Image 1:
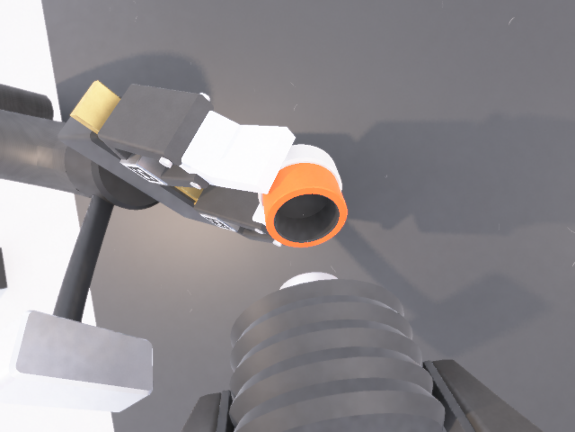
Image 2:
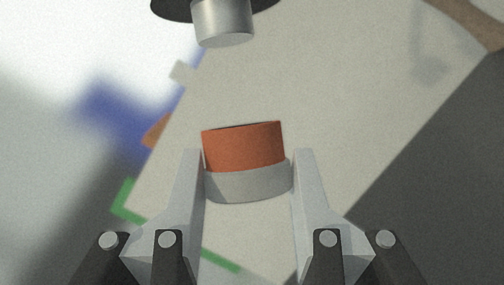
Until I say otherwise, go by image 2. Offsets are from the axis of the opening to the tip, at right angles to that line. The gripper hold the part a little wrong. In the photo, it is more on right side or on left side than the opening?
Left side

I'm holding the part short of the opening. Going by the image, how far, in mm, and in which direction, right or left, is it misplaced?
0.8 mm, left

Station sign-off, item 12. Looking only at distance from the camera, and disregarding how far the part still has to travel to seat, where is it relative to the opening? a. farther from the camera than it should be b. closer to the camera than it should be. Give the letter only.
b

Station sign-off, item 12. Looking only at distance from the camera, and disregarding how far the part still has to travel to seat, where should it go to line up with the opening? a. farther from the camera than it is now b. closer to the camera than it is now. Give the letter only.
a

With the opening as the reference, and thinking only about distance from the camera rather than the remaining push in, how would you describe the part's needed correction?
Further from the camera
